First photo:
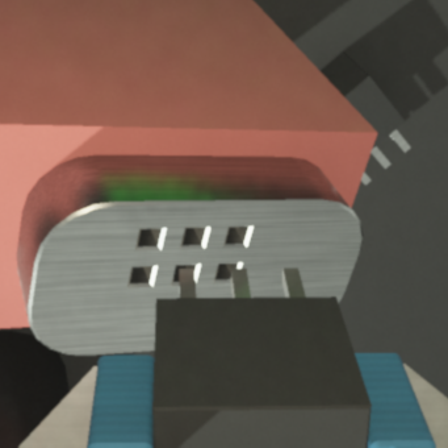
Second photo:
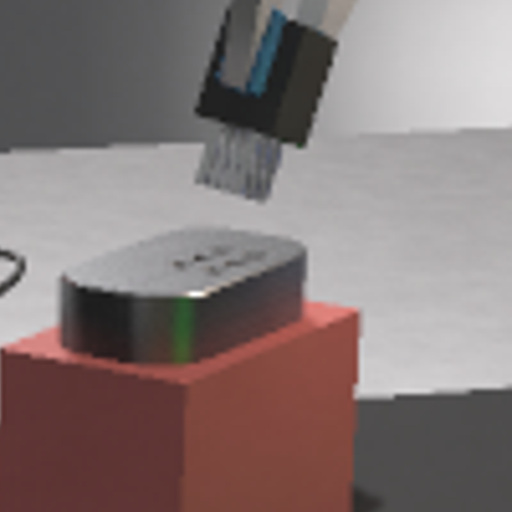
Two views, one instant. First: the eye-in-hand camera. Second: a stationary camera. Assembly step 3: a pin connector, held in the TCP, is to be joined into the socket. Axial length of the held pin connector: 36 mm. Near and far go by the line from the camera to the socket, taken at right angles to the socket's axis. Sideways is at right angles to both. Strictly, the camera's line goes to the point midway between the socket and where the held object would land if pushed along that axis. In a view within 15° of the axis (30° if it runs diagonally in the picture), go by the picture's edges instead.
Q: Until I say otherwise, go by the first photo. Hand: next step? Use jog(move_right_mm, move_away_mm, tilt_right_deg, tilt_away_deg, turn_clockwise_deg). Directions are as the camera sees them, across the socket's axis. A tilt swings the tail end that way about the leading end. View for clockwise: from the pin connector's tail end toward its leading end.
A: jog(-4.0, 2.0, 11, 16, 10)
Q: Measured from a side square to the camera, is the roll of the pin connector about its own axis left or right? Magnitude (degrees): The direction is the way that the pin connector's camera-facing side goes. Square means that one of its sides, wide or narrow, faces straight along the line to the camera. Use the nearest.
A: Right, 7.5°
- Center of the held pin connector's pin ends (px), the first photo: (238, 297)
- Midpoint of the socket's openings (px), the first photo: (190, 257)
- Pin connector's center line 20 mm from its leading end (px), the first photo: (248, 378)
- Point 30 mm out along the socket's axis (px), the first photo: (253, 388)
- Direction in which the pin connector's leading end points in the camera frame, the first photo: [0.00, -0.37, 0.93]
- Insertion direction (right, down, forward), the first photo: [-0.29, -0.51, 0.81]
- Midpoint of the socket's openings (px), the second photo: (216, 260)
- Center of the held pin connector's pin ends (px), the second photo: (230, 193)
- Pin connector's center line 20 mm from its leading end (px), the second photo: (260, 99)
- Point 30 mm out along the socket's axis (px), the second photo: (222, 117)
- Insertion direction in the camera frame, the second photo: [0.00, 0.95, 0.31]
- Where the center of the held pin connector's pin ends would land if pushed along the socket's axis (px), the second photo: (227, 265)
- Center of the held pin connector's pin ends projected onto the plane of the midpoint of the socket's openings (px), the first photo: (207, 238)
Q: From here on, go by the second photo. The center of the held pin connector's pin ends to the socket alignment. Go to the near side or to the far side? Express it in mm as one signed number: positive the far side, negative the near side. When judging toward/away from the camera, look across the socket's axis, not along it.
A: 4
